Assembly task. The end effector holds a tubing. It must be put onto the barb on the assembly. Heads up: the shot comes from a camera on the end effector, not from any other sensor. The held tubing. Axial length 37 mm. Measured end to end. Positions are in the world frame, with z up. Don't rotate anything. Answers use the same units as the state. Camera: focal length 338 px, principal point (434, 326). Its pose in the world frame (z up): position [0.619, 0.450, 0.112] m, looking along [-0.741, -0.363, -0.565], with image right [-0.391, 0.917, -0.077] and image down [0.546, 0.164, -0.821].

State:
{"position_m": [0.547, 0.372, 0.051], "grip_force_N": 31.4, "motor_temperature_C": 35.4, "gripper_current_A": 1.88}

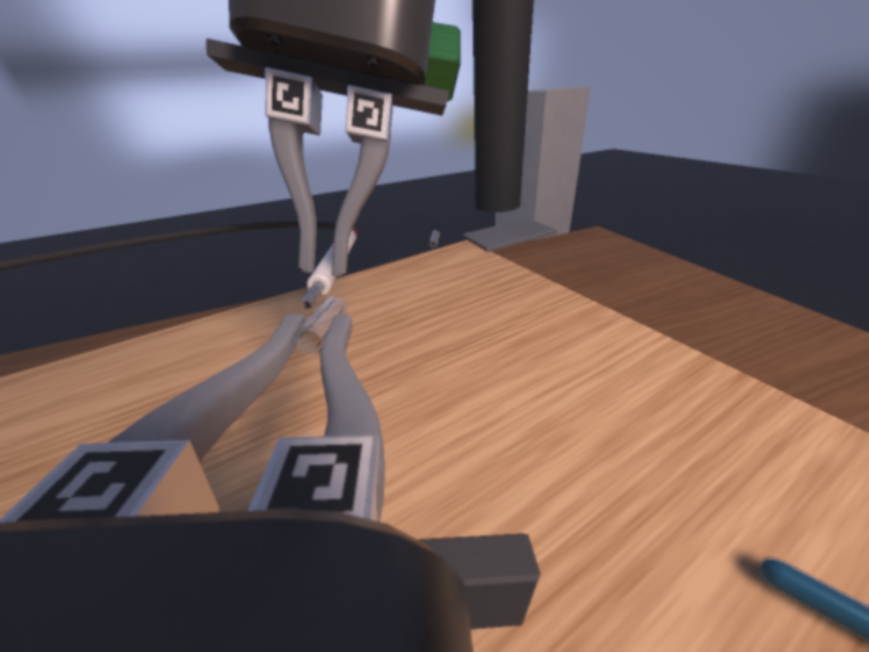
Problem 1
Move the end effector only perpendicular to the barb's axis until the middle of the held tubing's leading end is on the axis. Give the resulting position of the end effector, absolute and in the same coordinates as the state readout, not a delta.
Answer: [0.552, 0.362, 0.053]
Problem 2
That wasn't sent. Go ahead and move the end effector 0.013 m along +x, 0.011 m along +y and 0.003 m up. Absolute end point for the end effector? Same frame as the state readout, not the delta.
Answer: [0.560, 0.383, 0.054]
